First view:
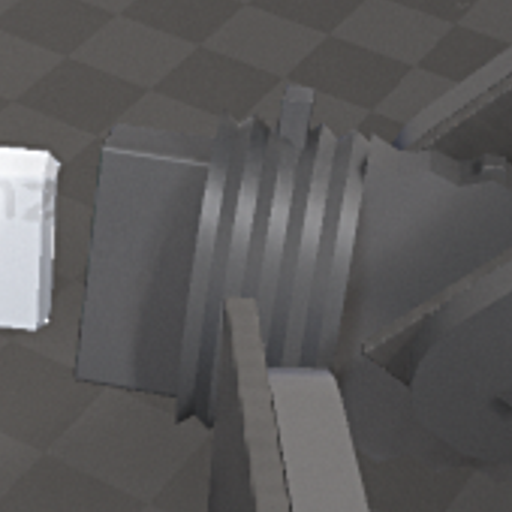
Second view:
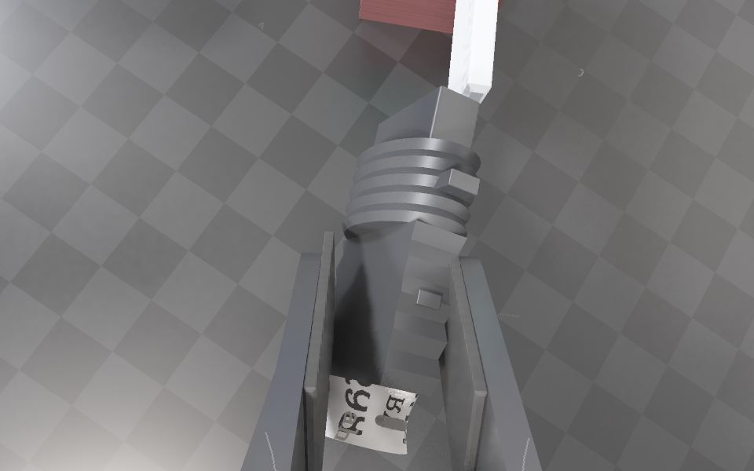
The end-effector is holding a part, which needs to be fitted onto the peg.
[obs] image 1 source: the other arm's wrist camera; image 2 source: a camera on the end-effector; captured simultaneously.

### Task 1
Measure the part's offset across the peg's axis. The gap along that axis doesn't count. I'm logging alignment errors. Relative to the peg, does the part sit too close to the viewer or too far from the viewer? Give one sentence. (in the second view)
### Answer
It sits too close to the viewer.
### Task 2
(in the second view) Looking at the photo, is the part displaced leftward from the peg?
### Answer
Yes
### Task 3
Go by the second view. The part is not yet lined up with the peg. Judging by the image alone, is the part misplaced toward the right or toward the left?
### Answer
Toward the left
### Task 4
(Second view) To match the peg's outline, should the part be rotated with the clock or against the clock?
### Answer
against
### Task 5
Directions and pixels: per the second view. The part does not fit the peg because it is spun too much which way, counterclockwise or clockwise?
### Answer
clockwise
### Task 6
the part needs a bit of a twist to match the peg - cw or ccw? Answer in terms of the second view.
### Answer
ccw
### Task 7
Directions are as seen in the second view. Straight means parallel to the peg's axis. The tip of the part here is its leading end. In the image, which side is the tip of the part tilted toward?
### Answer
Right
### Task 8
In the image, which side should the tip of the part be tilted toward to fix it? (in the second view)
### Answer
Left
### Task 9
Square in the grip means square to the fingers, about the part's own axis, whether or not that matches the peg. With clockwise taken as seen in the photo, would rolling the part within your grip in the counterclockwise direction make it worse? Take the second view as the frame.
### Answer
No
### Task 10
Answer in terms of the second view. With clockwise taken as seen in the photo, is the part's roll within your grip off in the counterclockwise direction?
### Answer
No
